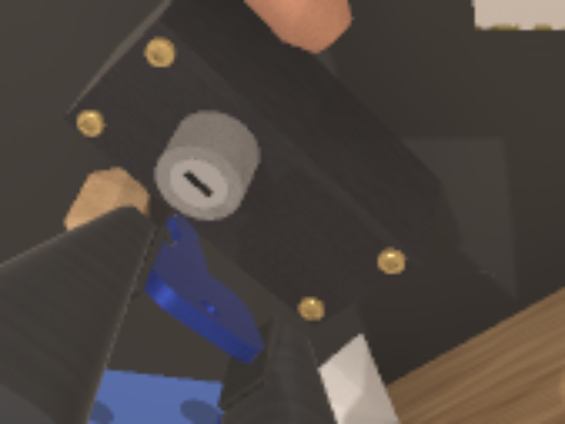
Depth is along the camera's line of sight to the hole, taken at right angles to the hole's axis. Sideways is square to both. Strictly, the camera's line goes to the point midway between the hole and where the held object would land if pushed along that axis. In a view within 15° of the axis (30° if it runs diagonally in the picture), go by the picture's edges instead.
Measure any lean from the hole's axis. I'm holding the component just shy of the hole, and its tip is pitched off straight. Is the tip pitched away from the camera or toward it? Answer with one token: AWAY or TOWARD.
AWAY
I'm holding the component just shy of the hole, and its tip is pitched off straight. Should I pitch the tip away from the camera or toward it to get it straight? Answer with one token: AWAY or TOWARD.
TOWARD
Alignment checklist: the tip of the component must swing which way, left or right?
right
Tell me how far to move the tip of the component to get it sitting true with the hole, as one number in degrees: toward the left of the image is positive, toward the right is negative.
-13°
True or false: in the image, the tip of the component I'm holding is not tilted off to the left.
False
